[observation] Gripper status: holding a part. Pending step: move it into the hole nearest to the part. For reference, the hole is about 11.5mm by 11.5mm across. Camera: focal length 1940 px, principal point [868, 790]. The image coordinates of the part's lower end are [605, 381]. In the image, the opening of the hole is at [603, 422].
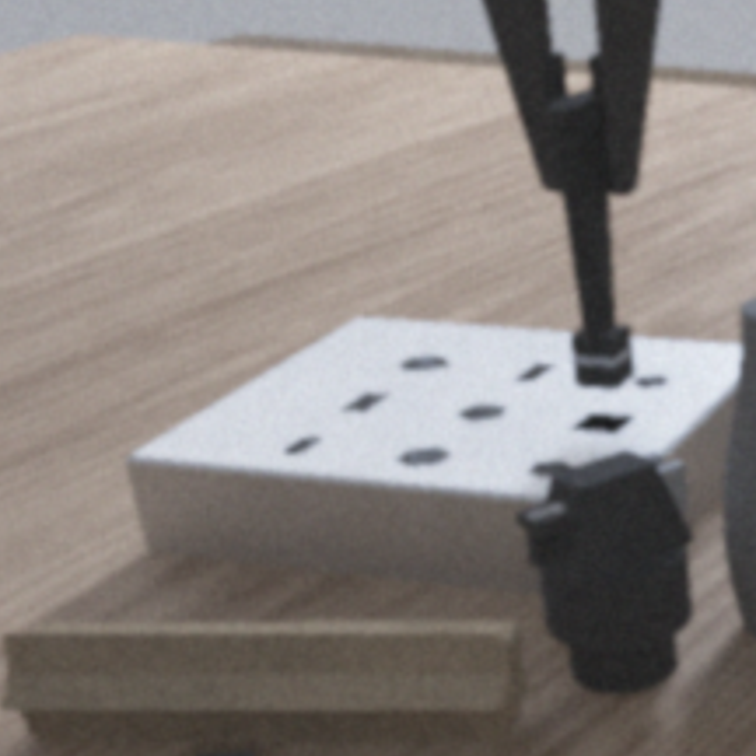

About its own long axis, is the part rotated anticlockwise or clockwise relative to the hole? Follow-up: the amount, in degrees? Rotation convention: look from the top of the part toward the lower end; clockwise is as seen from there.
Can't tell exactly from this view: probably between 28° clockwise and 8° anticlockwise. A closer look or another angle would help.
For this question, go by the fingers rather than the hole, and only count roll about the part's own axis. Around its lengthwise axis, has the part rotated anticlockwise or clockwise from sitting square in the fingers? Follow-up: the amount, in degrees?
Hard to tell from this view: probably between 5° clockwise and 31° anticlockwise. I'd look again from closer, or from another side.
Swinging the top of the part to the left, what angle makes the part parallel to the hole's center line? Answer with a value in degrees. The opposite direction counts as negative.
0
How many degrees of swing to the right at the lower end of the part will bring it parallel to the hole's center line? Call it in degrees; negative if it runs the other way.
0
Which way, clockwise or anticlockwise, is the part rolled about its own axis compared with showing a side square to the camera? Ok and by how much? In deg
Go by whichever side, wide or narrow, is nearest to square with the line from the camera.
Unclear from this view: probably between 38° clockwise and 2° clockwise. I'd look again from closer, or from another side.
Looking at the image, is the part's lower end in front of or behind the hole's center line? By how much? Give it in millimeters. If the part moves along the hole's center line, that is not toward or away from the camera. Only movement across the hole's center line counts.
Can't tell exactly from this view: probably between 7.0 mm in front and 3.0 mm behind. I'd look again from closer, or from another side.
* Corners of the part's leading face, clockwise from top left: [577, 387], [594, 372], [634, 376], [616, 390]
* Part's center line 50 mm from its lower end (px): [581, 150]
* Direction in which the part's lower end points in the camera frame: [0.03, 0.85, 0.52]
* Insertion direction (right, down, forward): [0.03, 0.85, 0.52]
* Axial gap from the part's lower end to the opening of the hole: 9.3 mm
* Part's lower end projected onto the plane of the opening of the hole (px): [609, 421]
